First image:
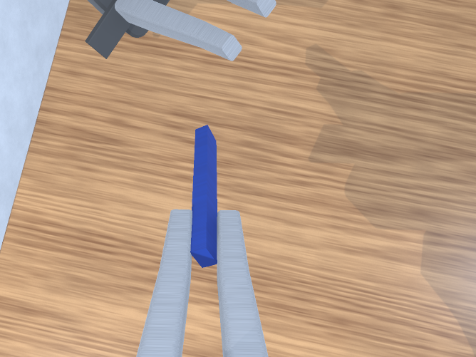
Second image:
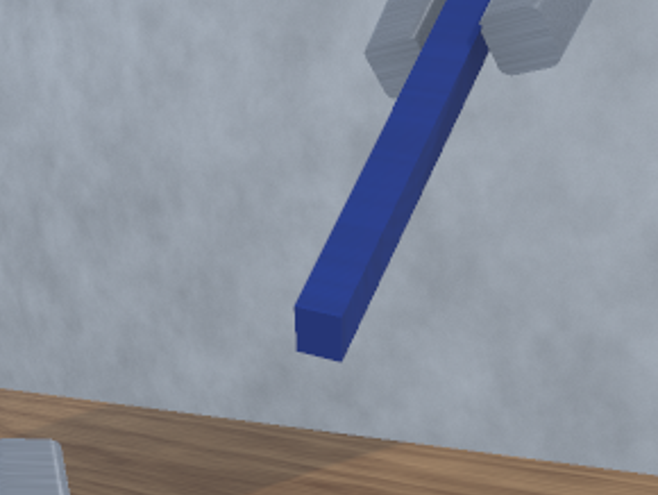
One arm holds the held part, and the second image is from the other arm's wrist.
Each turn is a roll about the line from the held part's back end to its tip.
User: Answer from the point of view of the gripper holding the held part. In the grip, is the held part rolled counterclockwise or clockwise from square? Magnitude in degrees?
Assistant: Counterclockwise, 26°
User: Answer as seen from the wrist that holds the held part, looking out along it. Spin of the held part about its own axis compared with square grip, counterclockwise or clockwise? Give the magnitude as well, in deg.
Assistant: Counterclockwise, 26°
